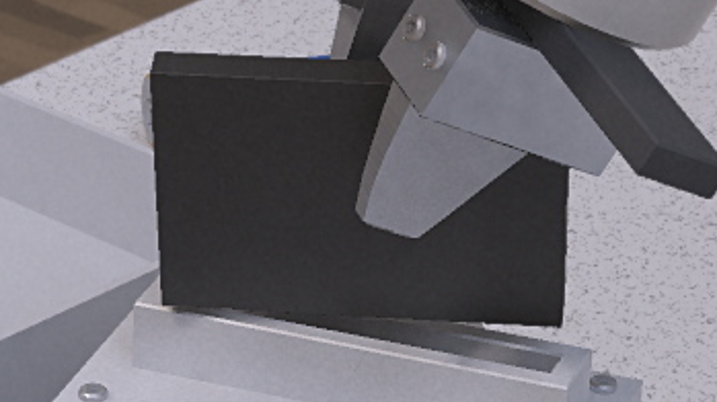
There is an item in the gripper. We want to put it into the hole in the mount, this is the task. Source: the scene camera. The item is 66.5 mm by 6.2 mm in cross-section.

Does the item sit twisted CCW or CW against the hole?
It sits twisted 12° CCW.
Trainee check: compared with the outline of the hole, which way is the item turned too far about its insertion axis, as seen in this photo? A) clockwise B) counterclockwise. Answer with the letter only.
B
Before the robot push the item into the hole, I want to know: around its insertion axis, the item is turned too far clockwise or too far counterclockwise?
Too far counterclockwise
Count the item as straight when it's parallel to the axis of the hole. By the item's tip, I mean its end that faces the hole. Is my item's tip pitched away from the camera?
Yes.
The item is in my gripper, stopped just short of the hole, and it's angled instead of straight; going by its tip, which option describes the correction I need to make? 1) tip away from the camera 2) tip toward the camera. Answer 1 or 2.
2
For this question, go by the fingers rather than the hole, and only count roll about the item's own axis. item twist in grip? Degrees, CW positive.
+28°
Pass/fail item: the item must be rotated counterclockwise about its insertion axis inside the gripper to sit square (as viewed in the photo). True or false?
True
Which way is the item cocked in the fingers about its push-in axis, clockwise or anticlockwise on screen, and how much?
clockwise, 28°
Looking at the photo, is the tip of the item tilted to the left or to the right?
To the right.
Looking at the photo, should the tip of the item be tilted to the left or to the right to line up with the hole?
To the left.
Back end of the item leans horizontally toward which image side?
Left
